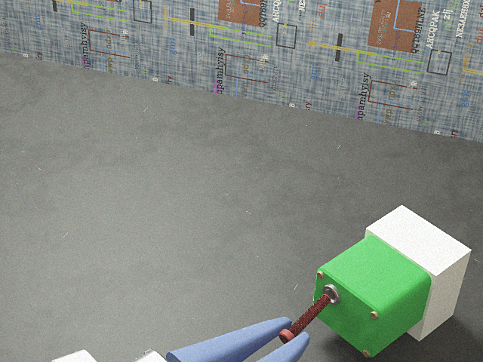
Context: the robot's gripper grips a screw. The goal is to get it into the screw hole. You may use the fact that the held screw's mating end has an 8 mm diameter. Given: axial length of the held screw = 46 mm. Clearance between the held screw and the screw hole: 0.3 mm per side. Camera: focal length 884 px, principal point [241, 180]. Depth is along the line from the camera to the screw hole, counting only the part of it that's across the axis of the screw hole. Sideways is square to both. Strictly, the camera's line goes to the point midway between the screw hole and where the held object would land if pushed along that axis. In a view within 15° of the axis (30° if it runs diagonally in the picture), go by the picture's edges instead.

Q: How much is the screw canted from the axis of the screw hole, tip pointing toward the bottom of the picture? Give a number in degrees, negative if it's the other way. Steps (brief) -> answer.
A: Tip at [326, 298]
30 mm back along its center line: [299, 325]
If it were straight, that would be at [297, 318]
The difference has a component of 7.1 px toward the bottom of the picture
At about 1.43 px/mm, that's 7.1 / 1.43 = 5.0 mm
Its rear end leans asin(5.0 / 30) = 10° that way, so its tip points toward the top of the picture
=> -10

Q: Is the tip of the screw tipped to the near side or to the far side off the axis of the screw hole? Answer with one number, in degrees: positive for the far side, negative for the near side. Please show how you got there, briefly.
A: If it were straight, the screw would be seen about 56° from end-on
It's seen about 64° from end-on
Its rear end leans 64 - 56 = 8° to the far side, so its tip points to the near side
=> -8

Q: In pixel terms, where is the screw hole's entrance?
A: [330, 295]

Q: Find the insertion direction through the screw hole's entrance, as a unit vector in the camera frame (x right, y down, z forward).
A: [0.74, -0.40, 0.55]

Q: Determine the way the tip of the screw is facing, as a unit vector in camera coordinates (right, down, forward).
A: [0.68, -0.58, 0.45]

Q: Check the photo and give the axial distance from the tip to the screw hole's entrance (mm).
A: 3.6 mm

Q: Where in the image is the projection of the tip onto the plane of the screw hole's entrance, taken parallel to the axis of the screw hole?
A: [330, 295]
